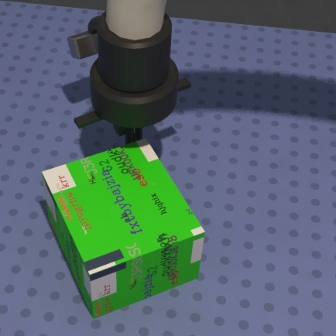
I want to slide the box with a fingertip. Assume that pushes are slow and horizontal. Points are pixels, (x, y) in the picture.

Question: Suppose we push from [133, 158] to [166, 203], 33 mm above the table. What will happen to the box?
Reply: It slides, and turns clockwise by about 25° (seen from above).
